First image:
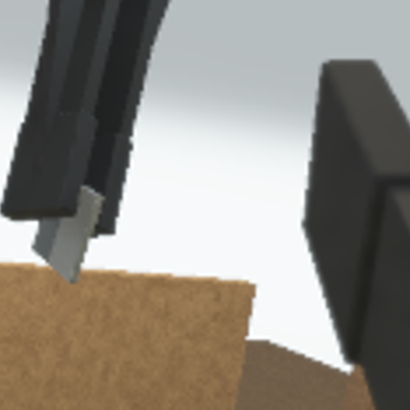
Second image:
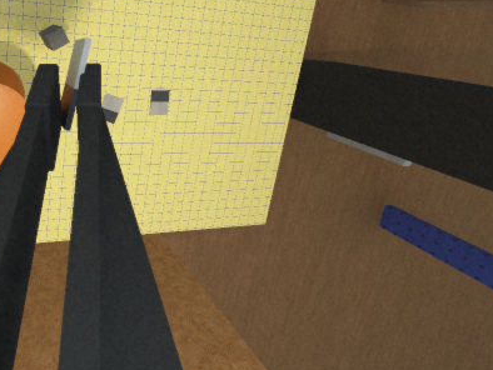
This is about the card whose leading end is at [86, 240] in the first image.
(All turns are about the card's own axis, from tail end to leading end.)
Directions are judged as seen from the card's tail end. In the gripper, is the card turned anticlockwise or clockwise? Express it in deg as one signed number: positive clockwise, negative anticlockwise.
+13.4
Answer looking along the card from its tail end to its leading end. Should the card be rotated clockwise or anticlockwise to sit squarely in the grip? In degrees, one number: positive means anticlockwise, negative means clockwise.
+13.4
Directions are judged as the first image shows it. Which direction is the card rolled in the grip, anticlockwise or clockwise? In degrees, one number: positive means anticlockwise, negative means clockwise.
+13.4
